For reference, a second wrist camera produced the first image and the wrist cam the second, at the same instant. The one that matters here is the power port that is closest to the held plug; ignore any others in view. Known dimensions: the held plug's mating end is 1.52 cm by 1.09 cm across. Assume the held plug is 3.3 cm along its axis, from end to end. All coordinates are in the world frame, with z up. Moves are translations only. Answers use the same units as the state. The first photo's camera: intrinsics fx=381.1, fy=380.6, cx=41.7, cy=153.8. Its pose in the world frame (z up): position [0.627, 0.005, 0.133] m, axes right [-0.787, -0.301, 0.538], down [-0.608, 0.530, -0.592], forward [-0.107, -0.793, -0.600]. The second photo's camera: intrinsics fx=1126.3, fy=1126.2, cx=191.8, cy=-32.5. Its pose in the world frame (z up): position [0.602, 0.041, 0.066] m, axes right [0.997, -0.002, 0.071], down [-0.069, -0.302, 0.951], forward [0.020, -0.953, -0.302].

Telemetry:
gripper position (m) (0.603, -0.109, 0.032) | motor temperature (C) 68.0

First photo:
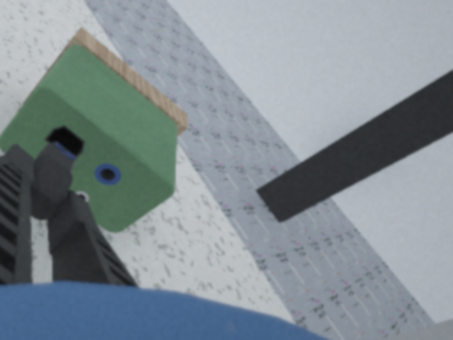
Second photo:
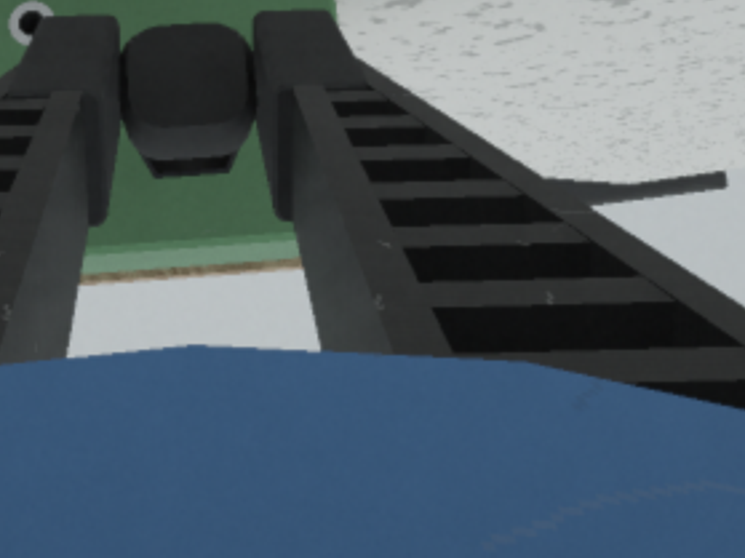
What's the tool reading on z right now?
0.032 m
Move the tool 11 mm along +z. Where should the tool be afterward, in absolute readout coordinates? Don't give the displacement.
(0.603, -0.109, 0.043)
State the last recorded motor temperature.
68.0 C
